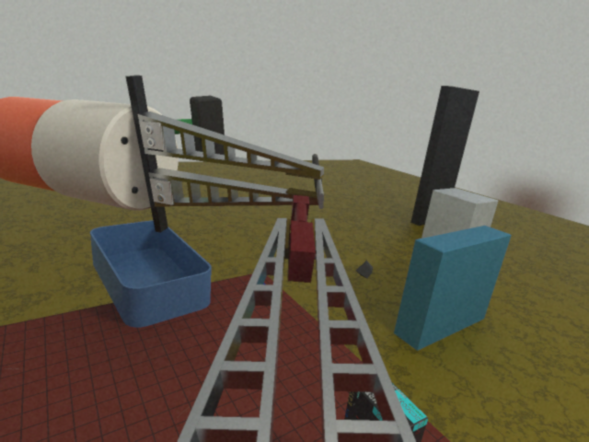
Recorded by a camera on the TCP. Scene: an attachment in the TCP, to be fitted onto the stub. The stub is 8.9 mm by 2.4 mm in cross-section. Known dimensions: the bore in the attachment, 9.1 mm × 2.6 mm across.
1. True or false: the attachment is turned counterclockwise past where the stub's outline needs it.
False

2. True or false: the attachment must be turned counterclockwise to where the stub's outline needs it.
True

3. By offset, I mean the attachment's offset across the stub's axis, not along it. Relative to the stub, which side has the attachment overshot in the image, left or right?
Left

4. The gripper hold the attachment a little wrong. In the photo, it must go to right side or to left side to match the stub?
Right side

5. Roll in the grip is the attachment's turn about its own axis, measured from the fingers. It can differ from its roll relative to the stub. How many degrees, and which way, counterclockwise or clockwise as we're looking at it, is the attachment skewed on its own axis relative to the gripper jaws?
5 degrees clockwise

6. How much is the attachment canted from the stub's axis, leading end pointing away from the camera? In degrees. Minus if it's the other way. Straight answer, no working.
0
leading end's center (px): [299, 208]
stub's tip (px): [321, 201]
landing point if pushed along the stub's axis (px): [299, 201]
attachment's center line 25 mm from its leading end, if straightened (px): [300, 232]
